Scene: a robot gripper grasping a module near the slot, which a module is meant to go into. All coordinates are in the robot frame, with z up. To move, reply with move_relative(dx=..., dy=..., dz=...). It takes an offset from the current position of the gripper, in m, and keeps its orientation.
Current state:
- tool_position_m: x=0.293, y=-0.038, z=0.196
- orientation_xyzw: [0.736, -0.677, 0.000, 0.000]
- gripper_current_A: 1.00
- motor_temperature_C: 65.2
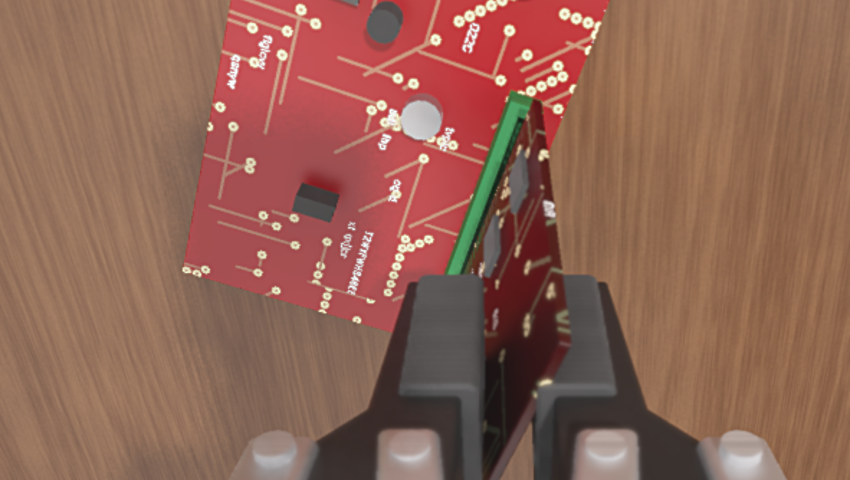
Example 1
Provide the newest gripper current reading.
1.00 A

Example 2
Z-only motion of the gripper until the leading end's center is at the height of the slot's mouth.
move_relative(dx=0.000, dy=0.000, dz=-0.007)
